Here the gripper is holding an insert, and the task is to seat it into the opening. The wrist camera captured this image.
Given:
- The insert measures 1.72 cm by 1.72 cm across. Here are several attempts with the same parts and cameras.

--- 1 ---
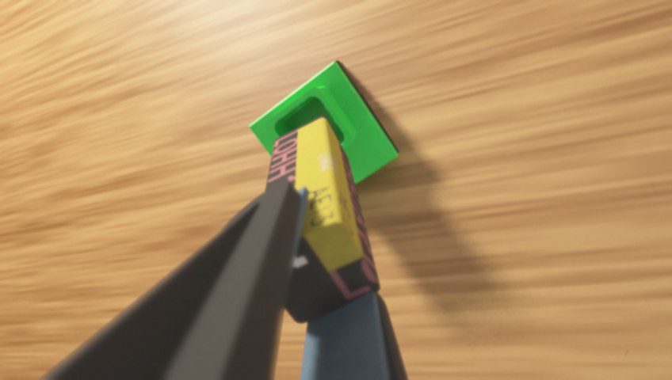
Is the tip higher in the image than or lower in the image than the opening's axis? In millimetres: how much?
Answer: 2.8 mm lower

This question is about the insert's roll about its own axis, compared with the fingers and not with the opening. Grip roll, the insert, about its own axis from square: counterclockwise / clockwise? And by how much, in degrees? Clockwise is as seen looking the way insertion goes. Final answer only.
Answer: 9° clockwise

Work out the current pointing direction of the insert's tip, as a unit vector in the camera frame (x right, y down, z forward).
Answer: [-0.07, -0.47, 0.88]

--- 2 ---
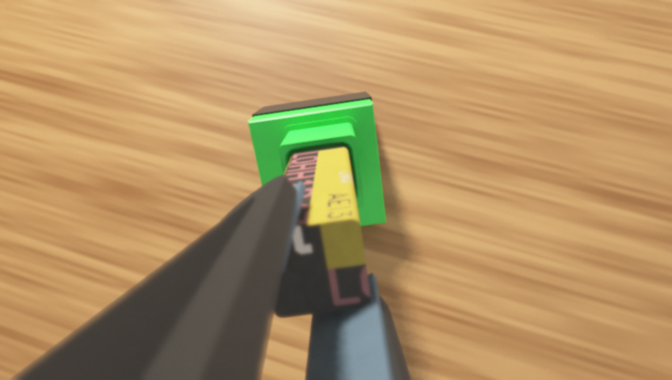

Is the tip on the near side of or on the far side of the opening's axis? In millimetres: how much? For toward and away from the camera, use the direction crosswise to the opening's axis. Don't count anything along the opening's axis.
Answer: 0.4 mm to the near side

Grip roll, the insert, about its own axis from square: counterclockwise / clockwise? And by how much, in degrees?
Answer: 27° clockwise

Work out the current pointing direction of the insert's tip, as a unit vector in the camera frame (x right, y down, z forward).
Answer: [-0.01, -0.32, 0.95]

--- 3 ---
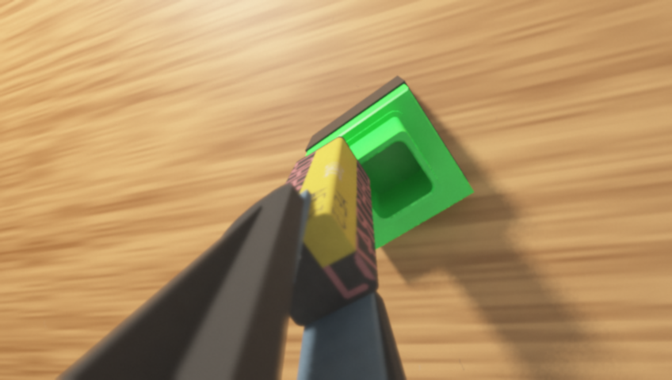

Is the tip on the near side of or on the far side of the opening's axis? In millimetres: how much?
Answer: 3.9 mm to the near side

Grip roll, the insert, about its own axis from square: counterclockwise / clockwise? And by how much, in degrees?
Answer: 3° clockwise

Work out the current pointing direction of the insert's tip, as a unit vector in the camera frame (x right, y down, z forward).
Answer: [0.05, -0.35, 0.93]

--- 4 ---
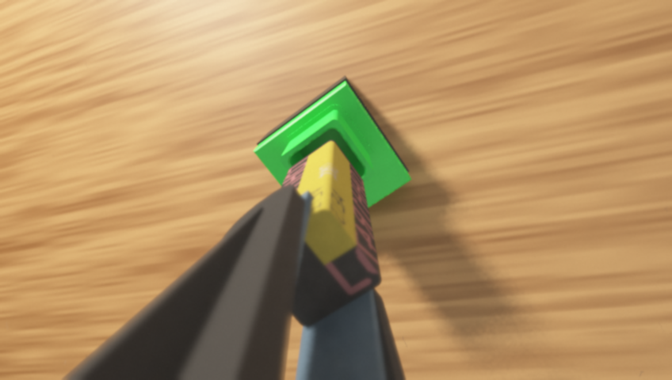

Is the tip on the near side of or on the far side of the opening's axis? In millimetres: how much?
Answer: 0.0 mm

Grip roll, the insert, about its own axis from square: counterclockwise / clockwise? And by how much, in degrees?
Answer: 0°

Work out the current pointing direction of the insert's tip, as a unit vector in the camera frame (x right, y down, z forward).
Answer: [0.01, -0.32, 0.95]

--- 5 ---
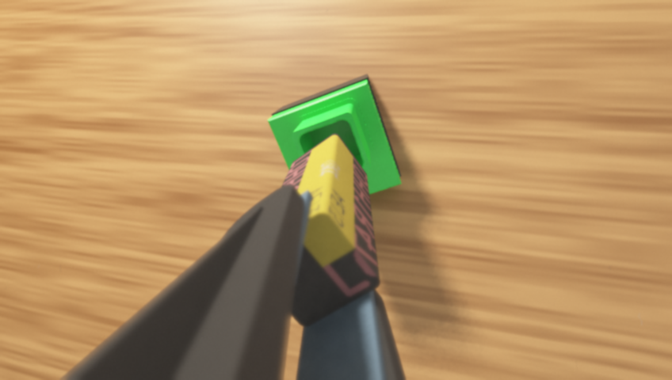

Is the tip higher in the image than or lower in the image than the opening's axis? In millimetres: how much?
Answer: 1.2 mm higher

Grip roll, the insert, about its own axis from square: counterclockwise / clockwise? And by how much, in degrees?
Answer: 0°

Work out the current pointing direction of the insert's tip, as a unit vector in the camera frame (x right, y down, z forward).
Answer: [0.04, -0.36, 0.93]

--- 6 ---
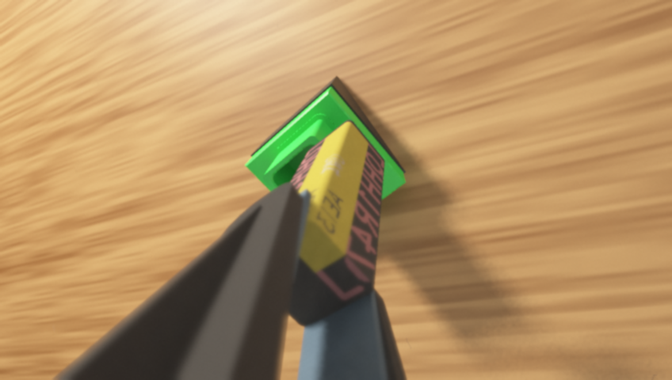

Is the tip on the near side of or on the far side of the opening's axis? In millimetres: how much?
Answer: 14.8 mm to the near side

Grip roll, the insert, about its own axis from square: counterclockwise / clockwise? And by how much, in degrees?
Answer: 4° counterclockwise

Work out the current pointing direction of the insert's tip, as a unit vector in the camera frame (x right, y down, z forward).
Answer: [0.15, -0.45, 0.88]

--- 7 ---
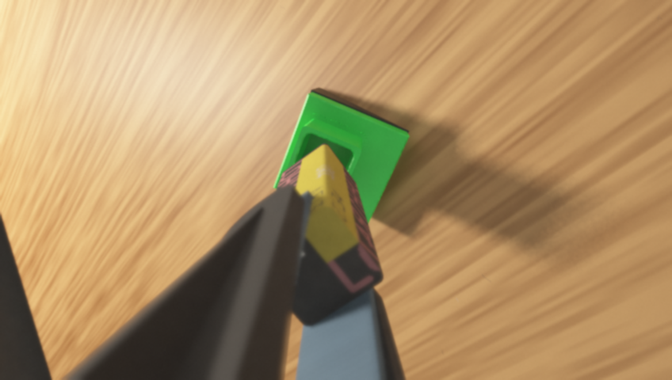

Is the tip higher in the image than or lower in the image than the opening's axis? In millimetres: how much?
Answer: 1.9 mm higher

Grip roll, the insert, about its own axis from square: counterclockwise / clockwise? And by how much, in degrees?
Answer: 0°

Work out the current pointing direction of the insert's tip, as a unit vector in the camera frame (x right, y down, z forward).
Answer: [-0.03, -0.30, 0.95]

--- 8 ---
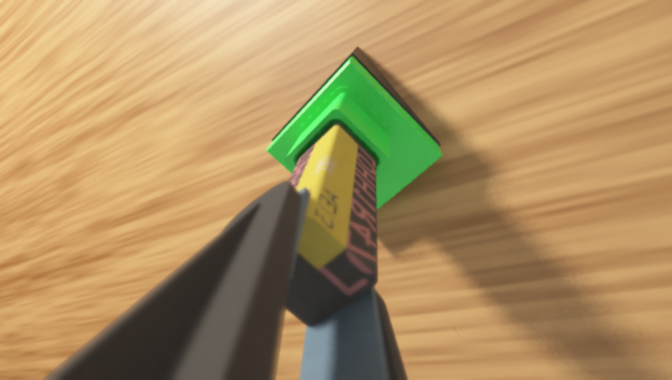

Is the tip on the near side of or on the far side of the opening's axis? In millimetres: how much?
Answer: 0.3 mm to the near side

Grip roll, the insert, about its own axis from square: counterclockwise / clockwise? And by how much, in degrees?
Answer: 9° counterclockwise

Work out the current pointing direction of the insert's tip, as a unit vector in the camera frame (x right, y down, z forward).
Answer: [0.09, -0.42, 0.90]
